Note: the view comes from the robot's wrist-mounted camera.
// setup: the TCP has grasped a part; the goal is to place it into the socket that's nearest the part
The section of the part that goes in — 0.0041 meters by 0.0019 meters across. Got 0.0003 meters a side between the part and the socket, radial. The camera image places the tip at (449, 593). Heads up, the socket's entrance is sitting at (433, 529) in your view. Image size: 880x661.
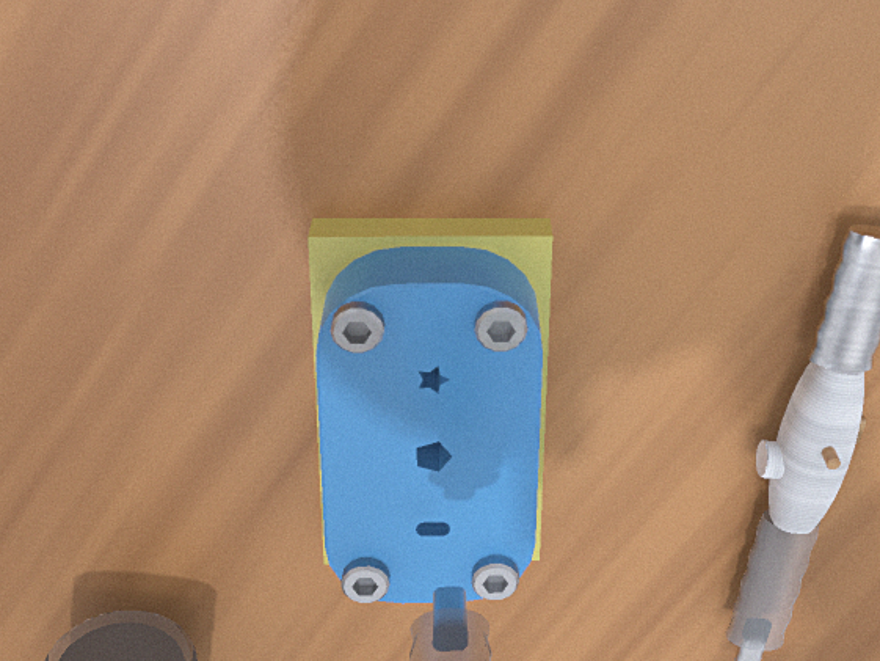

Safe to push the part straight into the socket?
No. Tilt the part's back end 15 degrees away from the camera, pivoting on its tip. Move the part 2.3 mm left and 3.2 mm away from the camera. Then push it straight in.
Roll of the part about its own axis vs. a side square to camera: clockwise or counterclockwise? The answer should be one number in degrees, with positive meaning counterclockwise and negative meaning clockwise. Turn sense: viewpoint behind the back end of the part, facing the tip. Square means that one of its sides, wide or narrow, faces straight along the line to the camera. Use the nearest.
-1
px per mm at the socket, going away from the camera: 5.8
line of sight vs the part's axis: 31 degrees
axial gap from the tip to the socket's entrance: 14.3 mm
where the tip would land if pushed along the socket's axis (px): (450, 510)
